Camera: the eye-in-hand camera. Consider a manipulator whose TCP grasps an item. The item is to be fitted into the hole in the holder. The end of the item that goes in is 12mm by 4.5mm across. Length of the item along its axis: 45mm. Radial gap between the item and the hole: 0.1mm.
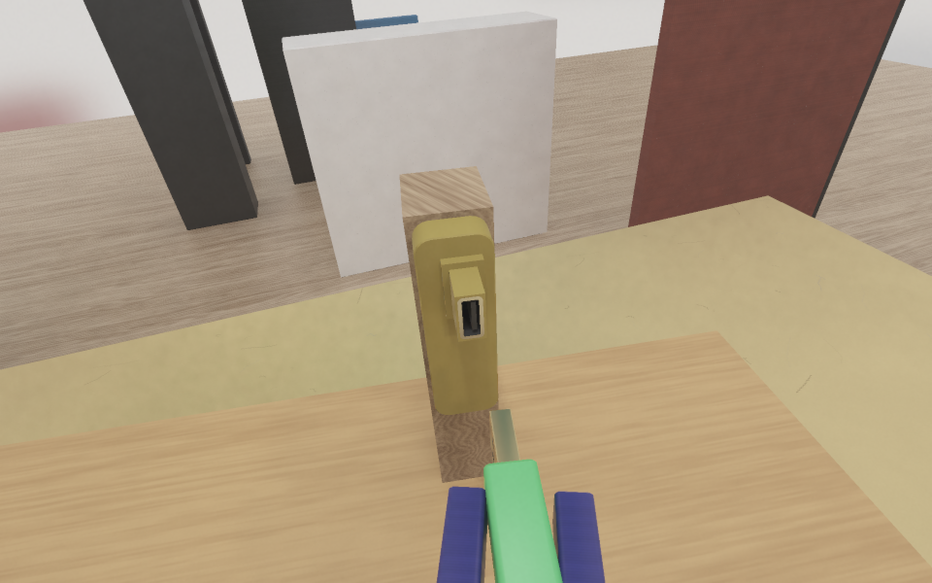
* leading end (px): (500, 424)
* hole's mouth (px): (471, 318)
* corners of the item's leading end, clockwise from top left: (489, 410), (511, 407), (510, 437), (489, 440)
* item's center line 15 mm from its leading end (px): (511, 494)
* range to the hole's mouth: 13.0 cm
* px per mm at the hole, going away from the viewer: 2.8
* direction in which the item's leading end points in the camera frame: [-0.10, -0.68, 0.72]
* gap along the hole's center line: 35 mm
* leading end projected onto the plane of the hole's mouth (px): (474, 320)
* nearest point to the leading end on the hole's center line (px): (495, 423)
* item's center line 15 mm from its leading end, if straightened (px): (515, 488)
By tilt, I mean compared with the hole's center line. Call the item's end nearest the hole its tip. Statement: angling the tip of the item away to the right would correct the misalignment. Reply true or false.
false
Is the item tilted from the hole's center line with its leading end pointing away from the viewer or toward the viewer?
toward
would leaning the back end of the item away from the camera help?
no
